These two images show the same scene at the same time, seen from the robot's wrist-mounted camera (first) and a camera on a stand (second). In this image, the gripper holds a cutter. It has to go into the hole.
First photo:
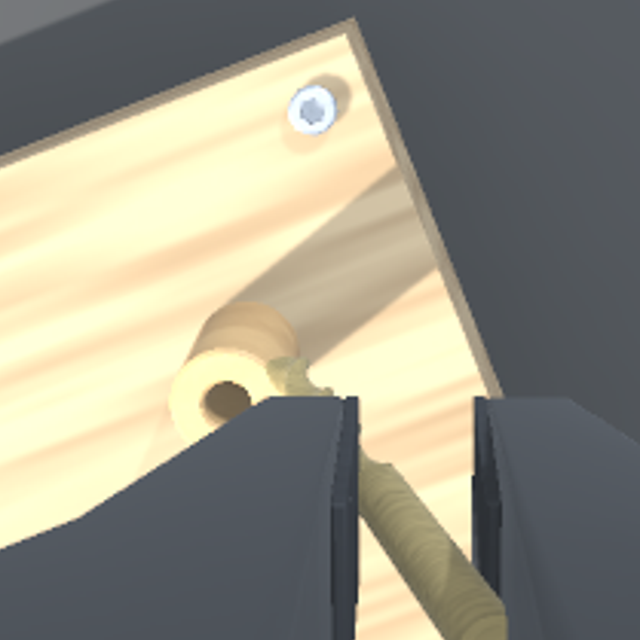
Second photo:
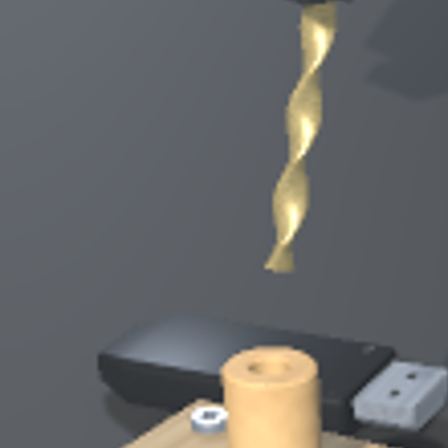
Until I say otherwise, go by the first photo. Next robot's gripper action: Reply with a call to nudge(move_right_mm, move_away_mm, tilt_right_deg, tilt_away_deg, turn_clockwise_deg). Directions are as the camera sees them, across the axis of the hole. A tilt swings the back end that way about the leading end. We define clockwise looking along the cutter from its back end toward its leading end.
nudge(-3.7, 7.3, -14, 5, 0)
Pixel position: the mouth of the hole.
(227, 405)
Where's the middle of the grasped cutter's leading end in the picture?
(286, 366)
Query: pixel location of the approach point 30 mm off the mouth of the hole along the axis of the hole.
(180, 531)
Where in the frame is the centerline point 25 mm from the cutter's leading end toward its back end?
(355, 460)
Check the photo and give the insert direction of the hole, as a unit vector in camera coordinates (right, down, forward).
[-0.01, -0.26, 0.97]
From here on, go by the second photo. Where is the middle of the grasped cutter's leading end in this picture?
(279, 268)
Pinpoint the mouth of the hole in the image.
(269, 365)
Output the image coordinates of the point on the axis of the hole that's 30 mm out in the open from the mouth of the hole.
(251, 86)
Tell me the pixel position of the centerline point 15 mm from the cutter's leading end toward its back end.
(301, 129)
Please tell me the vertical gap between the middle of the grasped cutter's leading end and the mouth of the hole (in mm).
7.6
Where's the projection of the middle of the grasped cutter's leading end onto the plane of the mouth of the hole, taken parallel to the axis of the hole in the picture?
(283, 334)
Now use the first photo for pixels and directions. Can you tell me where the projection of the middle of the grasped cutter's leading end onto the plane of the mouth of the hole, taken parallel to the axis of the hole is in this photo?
(293, 342)
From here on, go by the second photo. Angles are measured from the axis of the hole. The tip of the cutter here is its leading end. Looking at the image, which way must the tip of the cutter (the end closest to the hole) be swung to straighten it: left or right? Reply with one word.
right
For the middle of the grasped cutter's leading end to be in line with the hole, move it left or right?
left
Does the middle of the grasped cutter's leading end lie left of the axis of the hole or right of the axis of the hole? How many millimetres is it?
1.7 mm right
